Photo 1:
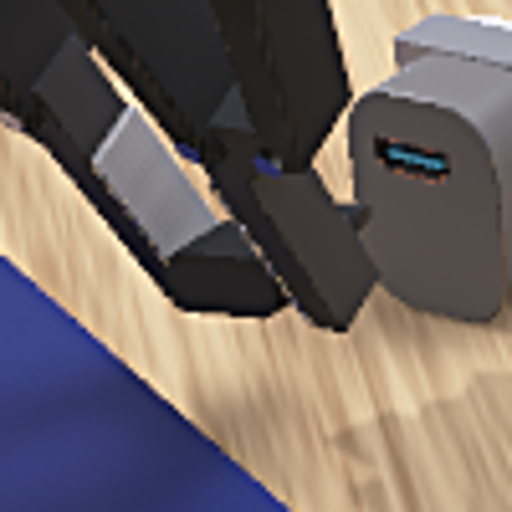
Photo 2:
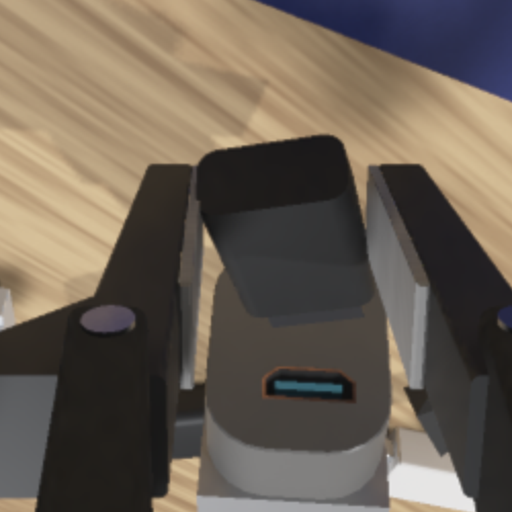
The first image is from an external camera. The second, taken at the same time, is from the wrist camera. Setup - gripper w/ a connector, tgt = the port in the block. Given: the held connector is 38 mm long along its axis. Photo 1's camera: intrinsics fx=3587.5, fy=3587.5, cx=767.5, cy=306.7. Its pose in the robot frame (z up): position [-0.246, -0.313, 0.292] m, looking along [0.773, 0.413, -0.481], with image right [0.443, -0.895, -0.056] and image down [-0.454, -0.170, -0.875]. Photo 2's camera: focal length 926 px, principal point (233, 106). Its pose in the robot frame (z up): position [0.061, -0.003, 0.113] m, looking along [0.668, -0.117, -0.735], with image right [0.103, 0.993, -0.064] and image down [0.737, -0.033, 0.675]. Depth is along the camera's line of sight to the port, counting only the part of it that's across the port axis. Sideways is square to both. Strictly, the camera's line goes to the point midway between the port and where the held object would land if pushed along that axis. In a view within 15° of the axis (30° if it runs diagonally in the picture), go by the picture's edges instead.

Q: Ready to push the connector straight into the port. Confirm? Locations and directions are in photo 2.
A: Not yet. Tilt the connector's tail end 11.1 degrees right and 11.1 degrees away from the camera, pivoting on its leading end. Twist it 3.7 degrees clockwise, as seen from its tail end. Then slide it straight in.
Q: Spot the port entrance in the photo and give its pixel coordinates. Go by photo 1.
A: (411, 160)
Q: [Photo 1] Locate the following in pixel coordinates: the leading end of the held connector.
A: (332, 214)
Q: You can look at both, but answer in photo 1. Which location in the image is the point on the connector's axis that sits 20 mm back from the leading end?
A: (275, 251)
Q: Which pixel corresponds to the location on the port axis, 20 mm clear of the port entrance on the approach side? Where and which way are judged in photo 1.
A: (337, 210)
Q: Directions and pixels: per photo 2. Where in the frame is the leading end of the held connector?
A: (317, 309)
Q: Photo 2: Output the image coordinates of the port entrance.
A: (309, 384)
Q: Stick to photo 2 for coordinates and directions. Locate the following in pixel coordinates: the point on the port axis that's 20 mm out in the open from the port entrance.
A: (316, 314)
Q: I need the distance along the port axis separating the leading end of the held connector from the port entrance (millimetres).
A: 21.1 mm
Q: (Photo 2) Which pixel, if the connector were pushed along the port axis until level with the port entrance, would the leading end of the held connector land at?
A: (309, 383)
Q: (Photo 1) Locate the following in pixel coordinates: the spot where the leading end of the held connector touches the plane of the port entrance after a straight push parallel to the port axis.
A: (411, 161)
